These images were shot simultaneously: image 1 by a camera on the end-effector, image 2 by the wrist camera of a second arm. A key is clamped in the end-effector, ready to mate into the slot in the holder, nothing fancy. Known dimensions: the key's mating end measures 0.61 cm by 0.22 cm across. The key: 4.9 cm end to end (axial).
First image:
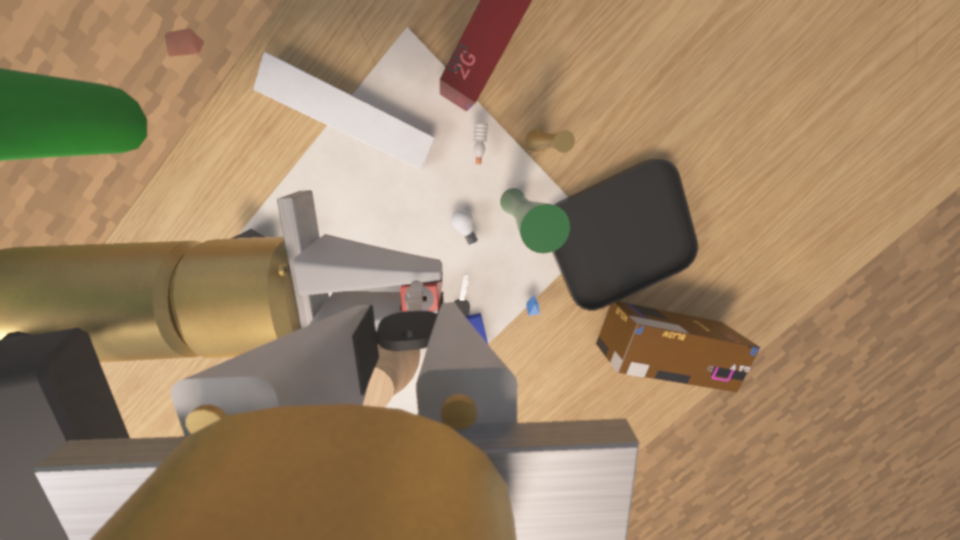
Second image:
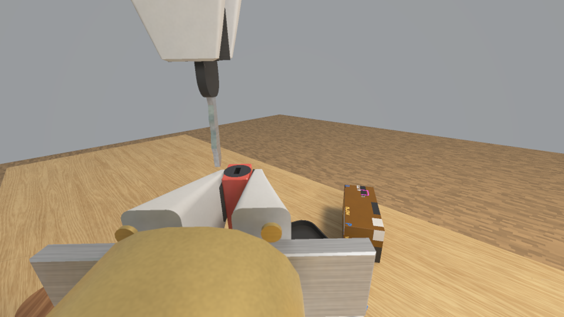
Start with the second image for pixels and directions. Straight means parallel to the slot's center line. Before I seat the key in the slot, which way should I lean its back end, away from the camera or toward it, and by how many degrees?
Toward the camera, by 4.8 degrees.
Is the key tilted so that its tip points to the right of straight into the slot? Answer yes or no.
no
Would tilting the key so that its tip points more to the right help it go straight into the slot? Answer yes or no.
yes
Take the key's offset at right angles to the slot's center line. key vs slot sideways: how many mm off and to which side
8.1 mm, left
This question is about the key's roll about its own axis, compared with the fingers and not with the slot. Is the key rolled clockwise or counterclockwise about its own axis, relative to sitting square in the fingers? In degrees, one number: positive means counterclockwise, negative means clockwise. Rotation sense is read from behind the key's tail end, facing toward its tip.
0.0
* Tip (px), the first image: (415, 282)
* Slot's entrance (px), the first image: (419, 298)
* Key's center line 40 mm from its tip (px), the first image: (410, 330)
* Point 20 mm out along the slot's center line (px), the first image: (412, 320)
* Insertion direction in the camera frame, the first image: [-0.03, -0.33, 0.94]
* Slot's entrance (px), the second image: (237, 170)
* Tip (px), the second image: (217, 166)
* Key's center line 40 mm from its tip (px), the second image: (207, 68)
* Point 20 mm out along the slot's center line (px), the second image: (232, 127)
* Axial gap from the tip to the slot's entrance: 2.8 mm
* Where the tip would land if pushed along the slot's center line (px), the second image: (218, 171)
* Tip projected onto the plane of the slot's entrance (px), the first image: (416, 280)
